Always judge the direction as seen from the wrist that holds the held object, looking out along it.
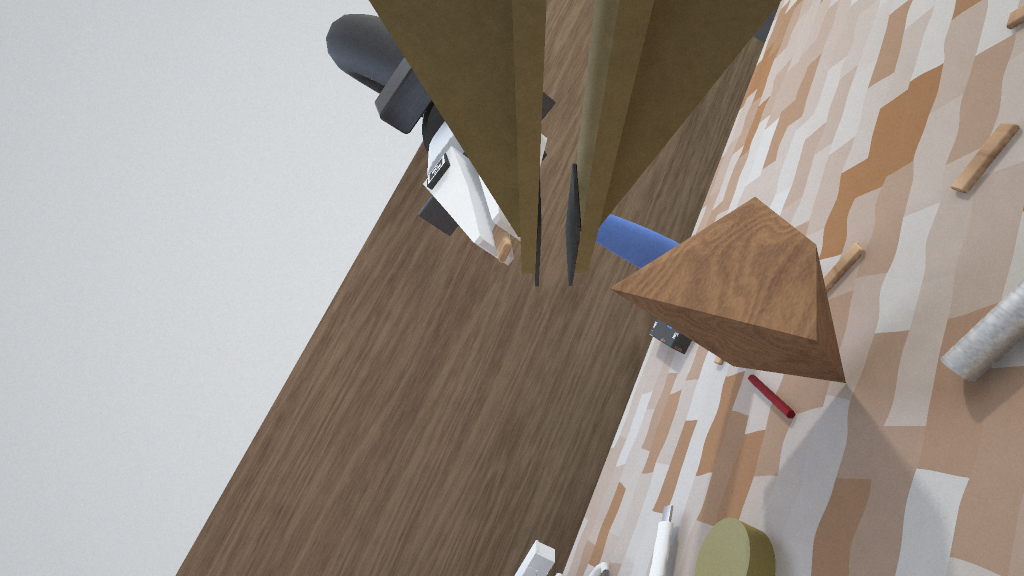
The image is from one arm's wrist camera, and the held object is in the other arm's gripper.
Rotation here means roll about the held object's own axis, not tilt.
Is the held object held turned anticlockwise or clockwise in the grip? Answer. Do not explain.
clockwise
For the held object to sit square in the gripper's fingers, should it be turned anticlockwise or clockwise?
anticlockwise
